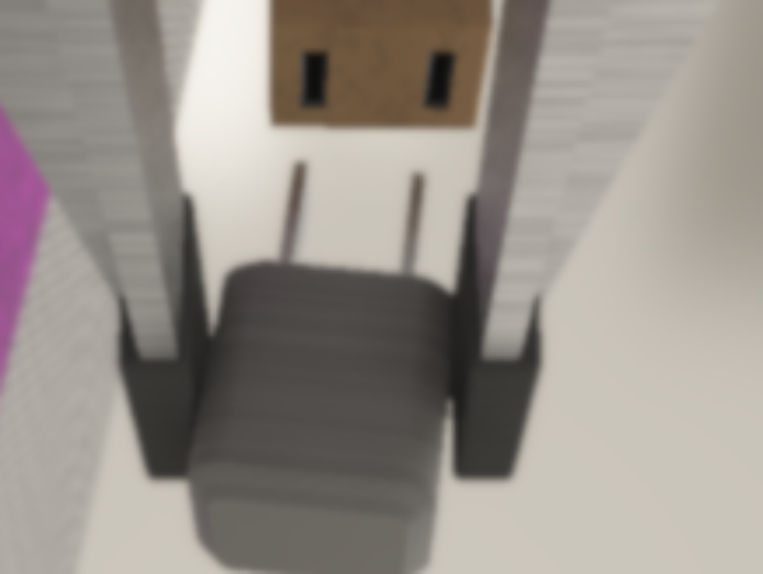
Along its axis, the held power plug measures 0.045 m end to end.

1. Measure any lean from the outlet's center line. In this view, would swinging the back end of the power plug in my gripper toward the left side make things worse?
Yes
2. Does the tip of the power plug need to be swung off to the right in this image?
No.
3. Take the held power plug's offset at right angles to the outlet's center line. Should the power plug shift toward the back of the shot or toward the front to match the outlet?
Toward the front
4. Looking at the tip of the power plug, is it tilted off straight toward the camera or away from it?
Away
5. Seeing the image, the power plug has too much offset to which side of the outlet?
The left
